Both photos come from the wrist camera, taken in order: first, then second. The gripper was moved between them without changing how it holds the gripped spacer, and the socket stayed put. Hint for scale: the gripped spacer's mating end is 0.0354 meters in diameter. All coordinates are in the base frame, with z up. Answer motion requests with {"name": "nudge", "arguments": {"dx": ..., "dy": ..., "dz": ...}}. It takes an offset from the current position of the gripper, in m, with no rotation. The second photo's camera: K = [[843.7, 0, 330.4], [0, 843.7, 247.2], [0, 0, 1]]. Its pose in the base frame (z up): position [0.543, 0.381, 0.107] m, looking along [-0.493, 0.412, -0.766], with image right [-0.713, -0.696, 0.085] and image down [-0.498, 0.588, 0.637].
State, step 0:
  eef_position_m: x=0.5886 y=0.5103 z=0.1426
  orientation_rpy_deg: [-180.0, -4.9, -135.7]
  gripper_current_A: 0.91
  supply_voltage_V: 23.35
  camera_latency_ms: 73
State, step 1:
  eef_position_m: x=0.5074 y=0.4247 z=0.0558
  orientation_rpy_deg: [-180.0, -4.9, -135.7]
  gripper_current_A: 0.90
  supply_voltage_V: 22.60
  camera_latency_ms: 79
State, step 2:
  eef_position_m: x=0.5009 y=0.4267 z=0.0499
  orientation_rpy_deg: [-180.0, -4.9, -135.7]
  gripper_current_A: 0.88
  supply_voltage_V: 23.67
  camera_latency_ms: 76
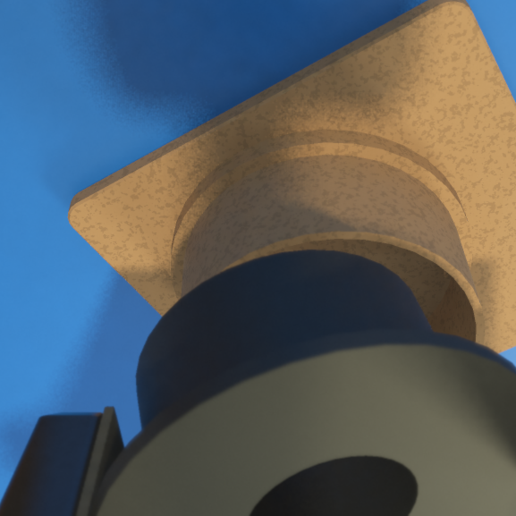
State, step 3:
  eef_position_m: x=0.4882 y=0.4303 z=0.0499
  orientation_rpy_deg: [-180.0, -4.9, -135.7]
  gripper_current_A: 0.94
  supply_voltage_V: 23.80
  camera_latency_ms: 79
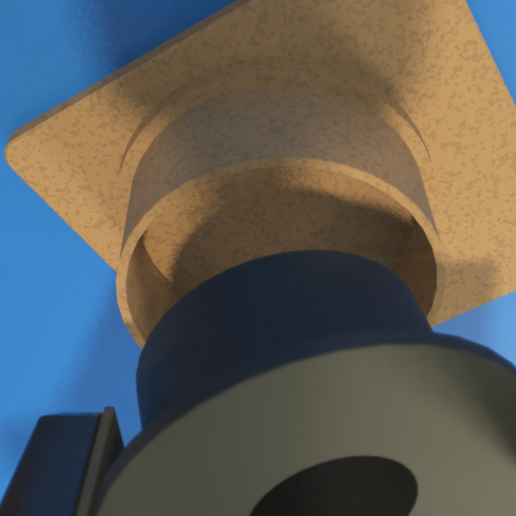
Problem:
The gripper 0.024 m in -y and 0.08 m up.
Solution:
{"name": "nudge", "arguments": {"dx": 0.0000, "dy": -0.0240, "dz": 0.0800}}

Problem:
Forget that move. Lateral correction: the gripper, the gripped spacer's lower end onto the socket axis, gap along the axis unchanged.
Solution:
{"name": "nudge", "arguments": {"dx": -0.0006, "dy": 0.0001, "dz": 0.0000}}

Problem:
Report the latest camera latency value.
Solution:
79 ms

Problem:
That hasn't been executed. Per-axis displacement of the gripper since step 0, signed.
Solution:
x=-0.1004 y=-0.0800 z=-0.0927
